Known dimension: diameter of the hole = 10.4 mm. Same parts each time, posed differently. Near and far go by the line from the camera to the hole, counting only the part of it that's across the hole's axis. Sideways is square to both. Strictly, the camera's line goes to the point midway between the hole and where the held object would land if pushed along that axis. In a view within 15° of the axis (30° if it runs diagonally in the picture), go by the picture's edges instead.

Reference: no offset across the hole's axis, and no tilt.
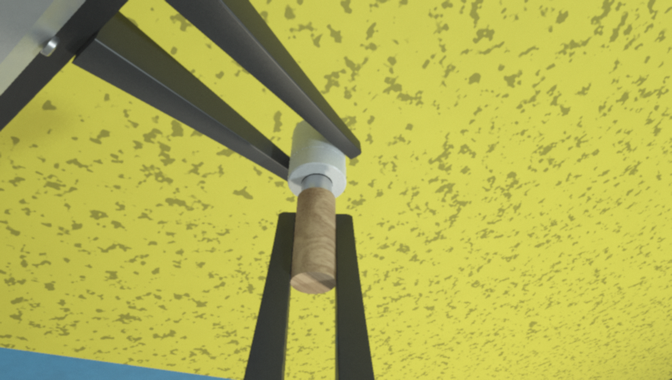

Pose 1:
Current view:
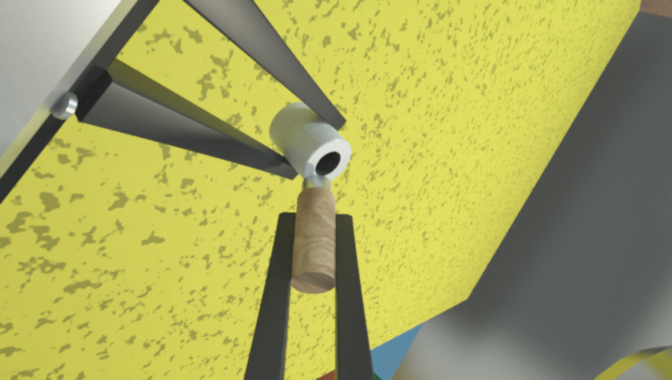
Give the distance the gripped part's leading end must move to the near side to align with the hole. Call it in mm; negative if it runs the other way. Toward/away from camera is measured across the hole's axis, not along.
+0.2
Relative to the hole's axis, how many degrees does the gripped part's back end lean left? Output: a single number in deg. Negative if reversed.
+29
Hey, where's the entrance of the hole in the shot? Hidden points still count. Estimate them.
(328, 163)
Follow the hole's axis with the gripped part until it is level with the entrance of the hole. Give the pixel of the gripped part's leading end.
(311, 178)

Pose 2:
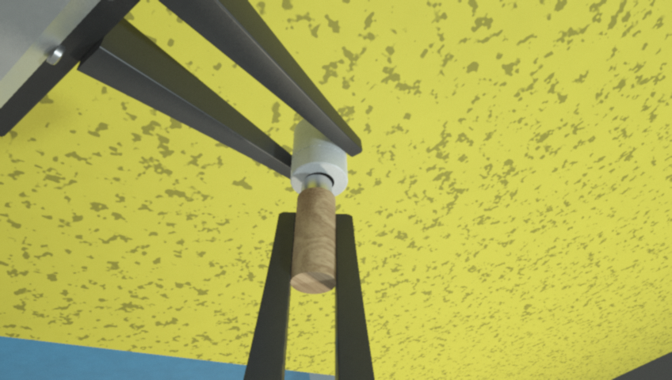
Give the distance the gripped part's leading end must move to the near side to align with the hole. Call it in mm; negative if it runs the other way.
-1.4
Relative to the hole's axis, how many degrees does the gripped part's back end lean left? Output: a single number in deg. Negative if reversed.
+1
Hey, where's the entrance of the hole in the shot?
(319, 182)
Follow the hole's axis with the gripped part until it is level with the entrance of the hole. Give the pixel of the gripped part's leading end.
(317, 179)
